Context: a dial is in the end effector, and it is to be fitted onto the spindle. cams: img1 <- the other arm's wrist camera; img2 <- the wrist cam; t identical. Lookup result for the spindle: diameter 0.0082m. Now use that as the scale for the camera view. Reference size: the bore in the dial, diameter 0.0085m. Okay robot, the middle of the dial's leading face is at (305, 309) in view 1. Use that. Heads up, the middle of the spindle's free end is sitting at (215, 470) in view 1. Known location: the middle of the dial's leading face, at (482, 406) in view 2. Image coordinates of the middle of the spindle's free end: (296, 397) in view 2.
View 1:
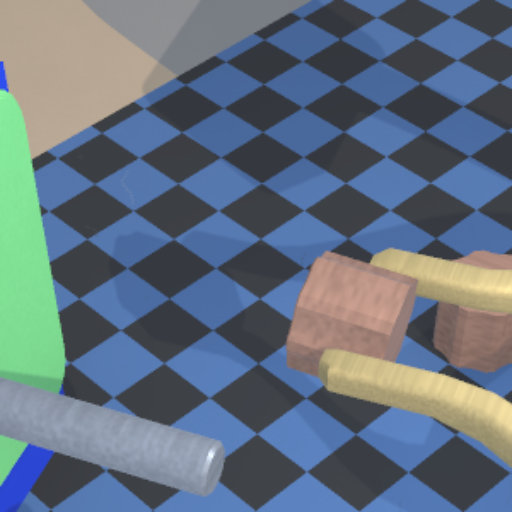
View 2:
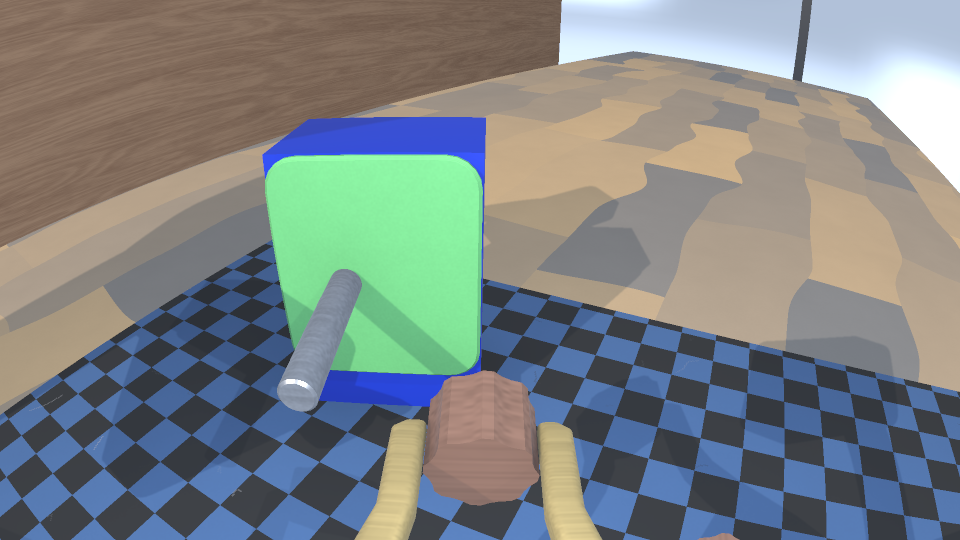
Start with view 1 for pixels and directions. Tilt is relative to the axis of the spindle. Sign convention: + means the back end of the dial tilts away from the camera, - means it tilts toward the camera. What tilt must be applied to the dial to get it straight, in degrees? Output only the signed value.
-3

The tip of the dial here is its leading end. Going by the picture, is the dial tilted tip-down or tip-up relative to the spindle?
tip-up

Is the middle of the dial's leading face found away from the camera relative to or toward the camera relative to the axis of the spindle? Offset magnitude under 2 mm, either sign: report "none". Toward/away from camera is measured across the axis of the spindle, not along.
away

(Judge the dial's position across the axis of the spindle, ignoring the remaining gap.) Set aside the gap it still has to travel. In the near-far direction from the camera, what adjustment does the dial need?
Move it nearer the camera.

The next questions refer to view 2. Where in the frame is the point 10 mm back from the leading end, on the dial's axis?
(481, 450)

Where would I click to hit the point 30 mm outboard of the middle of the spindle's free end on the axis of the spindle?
(246, 527)

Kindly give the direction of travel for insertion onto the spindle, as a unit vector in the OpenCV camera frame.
[0.00, -0.48, 0.88]

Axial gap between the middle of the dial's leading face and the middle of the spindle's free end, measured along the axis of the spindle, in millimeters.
0.8 mm

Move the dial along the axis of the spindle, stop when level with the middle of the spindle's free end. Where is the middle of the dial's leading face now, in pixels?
(482, 403)

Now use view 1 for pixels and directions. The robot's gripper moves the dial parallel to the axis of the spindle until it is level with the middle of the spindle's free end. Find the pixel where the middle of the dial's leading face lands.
(300, 308)

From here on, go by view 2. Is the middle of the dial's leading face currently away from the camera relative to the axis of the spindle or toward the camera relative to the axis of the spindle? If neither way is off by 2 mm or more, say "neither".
toward

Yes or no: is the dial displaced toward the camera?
Yes

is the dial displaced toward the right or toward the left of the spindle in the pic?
toward the right

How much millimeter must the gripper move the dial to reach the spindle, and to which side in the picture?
33.4 mm to the left
